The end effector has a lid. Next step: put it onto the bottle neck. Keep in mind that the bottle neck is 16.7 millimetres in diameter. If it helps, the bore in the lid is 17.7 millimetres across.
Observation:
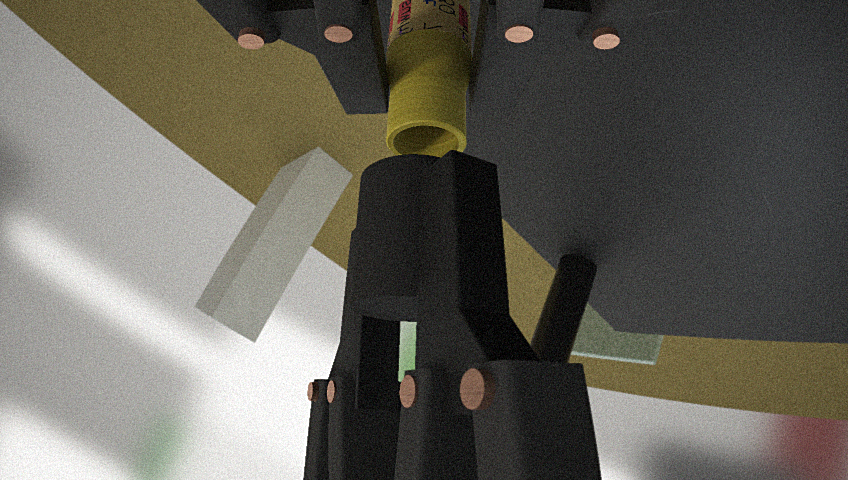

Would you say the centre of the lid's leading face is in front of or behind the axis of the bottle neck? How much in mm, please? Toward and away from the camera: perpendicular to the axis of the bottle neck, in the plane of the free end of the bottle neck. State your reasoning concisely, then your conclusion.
Leading end at (417, 182), bottle neck at (426, 144)
Gap along the axis ≈ 8.6 mm
Pushed straight on, it lands at (418, 145)
Its miss has a component of 1.9 px away from the viewer
Scale that way ≈ 2.55 px/mm
Offset = 1.9 / 2.55 = 0.7 mm
Answer: Behind, 0.7 mm

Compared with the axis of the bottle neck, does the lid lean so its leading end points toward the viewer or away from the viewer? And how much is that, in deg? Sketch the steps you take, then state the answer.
Leading end at (417, 182)
20 mm back along its center line: (413, 279)
If it were straight, that would be at (413, 279)
The difference has a component of 0.0 px away from the viewer
At about 1.45 px/mm, that's 0.0 / 1.45 = 0.0 mm
Its tail end leans asin(0.0 / 20) = 0° that way
Answer: 0°
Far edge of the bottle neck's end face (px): (425, 164)
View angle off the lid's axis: 63°
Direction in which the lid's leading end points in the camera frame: [0.03, -0.94, 0.35]
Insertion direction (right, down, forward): [0.03, -0.94, 0.35]
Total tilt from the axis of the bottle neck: 0°
